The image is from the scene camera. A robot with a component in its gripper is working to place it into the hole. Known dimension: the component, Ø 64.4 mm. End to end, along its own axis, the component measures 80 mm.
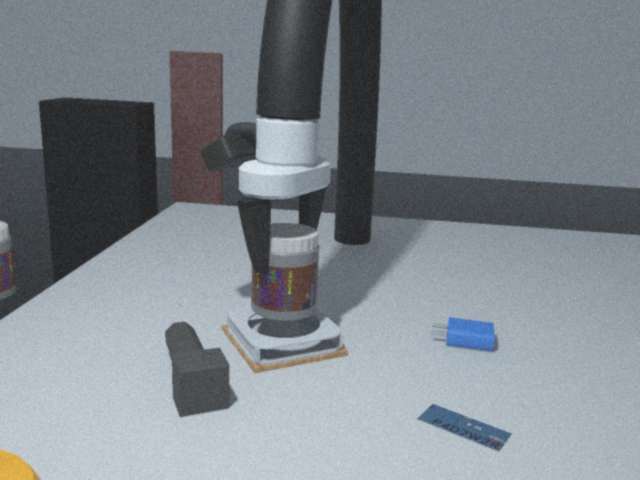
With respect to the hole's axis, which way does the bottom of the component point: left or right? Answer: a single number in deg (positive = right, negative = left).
0
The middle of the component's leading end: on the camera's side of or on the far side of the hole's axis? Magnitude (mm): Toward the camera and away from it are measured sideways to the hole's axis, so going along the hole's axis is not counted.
Can't tell exactly from this view: somewhere between 8.0 mm to the camera's side and 2.0 mm to the far side. A closer look or another angle would help.
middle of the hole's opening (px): [284, 322]
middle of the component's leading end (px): [283, 308]
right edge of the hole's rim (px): [320, 322]
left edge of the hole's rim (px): [247, 321]
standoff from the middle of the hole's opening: 15.0 mm
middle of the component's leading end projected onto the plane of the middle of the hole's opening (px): [283, 322]
